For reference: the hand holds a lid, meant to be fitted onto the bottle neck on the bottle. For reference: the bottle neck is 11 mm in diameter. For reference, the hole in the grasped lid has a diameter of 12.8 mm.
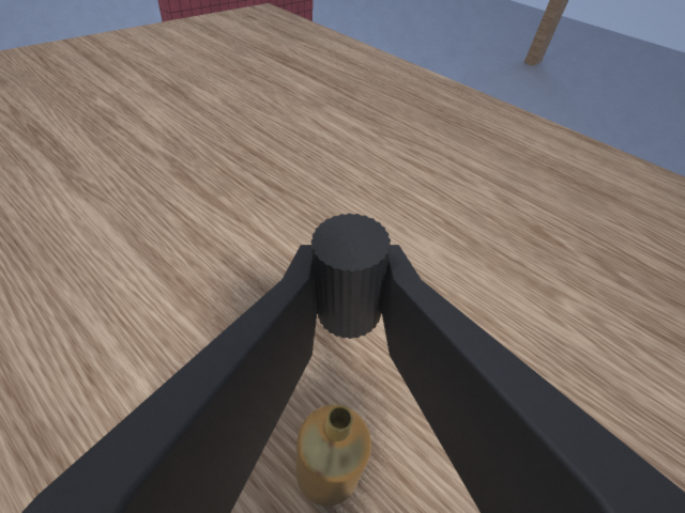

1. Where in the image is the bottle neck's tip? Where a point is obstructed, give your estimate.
[340, 418]
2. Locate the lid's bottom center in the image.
[349, 310]
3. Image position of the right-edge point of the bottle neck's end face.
[352, 421]
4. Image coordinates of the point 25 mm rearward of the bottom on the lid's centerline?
[350, 251]
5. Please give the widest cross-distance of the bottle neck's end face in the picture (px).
26 px
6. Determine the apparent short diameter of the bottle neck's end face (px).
25 px
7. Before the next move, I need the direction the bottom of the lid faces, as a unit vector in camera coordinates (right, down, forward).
[0.00, 0.66, 0.75]
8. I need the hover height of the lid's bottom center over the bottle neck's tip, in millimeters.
77.3 mm
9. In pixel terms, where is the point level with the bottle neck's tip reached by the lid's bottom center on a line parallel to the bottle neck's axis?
[328, 416]
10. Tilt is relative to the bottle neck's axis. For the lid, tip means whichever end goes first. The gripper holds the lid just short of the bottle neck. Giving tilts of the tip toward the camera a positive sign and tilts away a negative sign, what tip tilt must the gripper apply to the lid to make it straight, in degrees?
+3°
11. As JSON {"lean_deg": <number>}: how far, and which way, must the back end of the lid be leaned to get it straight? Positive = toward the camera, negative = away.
{"lean_deg": -3}
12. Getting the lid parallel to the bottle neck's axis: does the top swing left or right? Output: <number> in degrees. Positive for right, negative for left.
5
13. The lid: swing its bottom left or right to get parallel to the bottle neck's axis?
Left
